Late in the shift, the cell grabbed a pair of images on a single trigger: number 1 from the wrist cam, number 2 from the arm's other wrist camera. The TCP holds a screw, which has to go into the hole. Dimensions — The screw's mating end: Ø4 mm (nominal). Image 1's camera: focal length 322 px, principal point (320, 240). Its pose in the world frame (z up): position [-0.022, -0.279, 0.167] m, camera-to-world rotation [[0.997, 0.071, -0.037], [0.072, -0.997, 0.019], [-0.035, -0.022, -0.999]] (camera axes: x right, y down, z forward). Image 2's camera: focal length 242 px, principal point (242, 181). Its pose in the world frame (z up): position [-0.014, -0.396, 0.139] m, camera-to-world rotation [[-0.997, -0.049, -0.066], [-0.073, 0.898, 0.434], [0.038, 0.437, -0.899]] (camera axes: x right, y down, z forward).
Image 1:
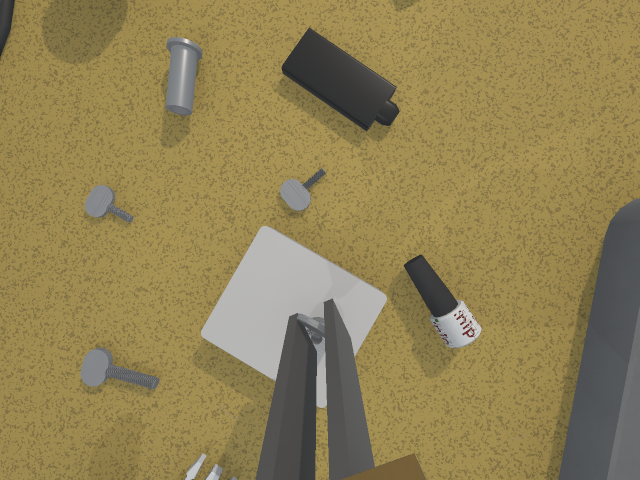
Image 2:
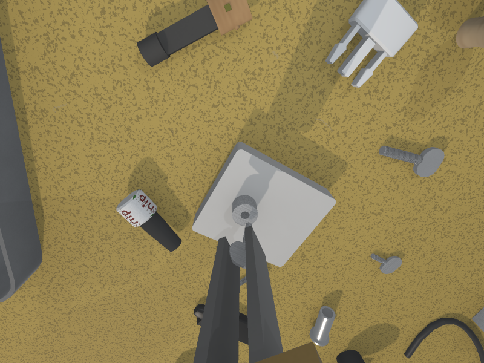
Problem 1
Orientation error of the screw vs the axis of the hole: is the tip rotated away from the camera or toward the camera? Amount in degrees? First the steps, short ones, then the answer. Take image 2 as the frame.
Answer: Tip at (248, 224)
20 mm back along its center line: (244, 256)
If it were straight, that would be at (251, 249)
The difference has a component of 8.8 px away from the camera
At about 1.56 px/mm, that's 8.8 / 1.56 = 5.6 mm
Its back end leans asin(5.6 / 20) = 16° that way, so its tip points toward the camera
Answer: Toward, 16 deg
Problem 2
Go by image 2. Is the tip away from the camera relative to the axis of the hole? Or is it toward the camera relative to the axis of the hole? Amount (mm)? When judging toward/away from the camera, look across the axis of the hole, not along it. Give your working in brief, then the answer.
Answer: Image 2: tip at (248, 224), hole at (245, 215)
Image 1: tip at (311, 330), hole at (316, 338)
Let g be the gap along the axis, d the offset away from image 2's camera, and s the offset to the right in image 2
s ≈ 1.7 mm
In image 2 it looks 5.2 mm out along the axis: 0.56 g + 0.83 d - 0.01 s = 5.2
In image 1 it looks -2.8 mm out along the axis: 0.28 g - 0.93 d + 0.24 s = -2.8
Solving: g = 2.9 mm, d = 4.3 mm
Answer: Away, 4.3 mm
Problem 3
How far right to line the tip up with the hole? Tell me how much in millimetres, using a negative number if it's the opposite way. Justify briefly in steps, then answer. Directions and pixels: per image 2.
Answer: Tip at (248, 224), hole at (245, 215)
Gap along the axis ≈ 3.0 mm
Pushed straight in, it lands at (248, 221)
Its miss has a component of 2.9 px right
Scale that way ≈ 1.76 px/mm
Offset = 2.9 / 1.76 = 1.6 mm
Answer: -1.6
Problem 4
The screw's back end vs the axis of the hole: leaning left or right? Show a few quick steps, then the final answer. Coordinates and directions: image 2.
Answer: Tip at (248, 224)
20 mm back along its center line: (244, 256)
If it were straight, that would be at (251, 249)
The difference has a component of 8.2 px left
At about 2.03 px/mm, that's 8.2 / 2.03 = 4.0 mm
Its back end leans asin(4.0 / 20) = 12° that way, so its tip points right
Answer: Left
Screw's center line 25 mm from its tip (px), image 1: (319, 327)
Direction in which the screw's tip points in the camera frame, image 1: [-0.14, 0.32, 0.94]
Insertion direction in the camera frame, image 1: [0.04, 0.02, 1.00]
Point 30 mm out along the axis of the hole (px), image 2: (248, 252)
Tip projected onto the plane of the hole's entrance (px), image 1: (311, 329)
